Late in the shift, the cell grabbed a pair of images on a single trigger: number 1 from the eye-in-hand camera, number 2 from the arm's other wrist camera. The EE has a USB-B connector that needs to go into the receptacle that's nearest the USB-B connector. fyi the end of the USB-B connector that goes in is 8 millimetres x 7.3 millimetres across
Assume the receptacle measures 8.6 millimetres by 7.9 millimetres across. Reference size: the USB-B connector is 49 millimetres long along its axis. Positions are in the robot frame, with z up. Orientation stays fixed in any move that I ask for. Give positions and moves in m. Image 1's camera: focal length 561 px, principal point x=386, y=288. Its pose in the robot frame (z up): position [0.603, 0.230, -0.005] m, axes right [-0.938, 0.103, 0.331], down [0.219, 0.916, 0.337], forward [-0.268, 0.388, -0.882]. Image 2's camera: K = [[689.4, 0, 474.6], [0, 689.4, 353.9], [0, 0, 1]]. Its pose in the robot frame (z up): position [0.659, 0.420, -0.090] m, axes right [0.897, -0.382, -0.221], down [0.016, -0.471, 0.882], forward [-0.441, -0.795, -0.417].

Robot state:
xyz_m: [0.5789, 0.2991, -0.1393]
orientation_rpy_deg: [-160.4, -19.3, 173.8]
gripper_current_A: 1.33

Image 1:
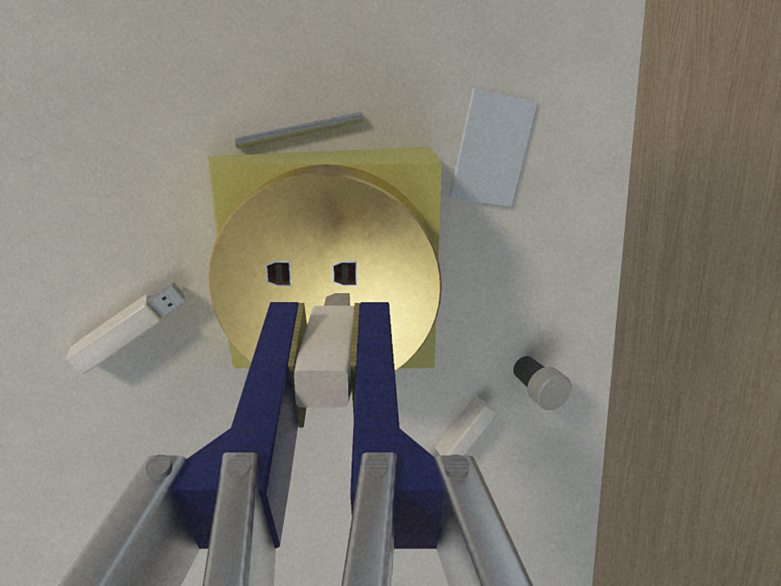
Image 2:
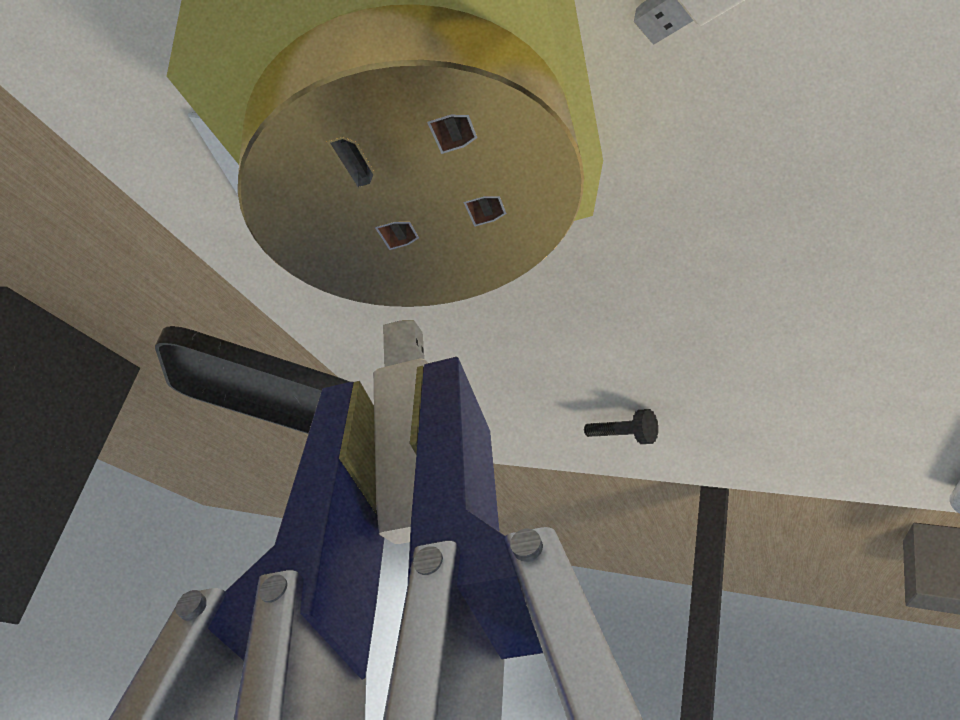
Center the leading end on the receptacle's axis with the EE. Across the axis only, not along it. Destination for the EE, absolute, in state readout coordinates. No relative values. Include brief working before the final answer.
Now at [0.5789, 0.2991, -0.1393]
Move by [0.0000, 0.0001, 0.0000]
x: 0.5789 + 0.0000 = 0.5789
y: 0.2991 + 0.0001 = 0.2992
z: -0.1393 + 0.0000 = -0.1393
Final answer: [0.5789, 0.2992, -0.1393]

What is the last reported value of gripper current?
1.33 A
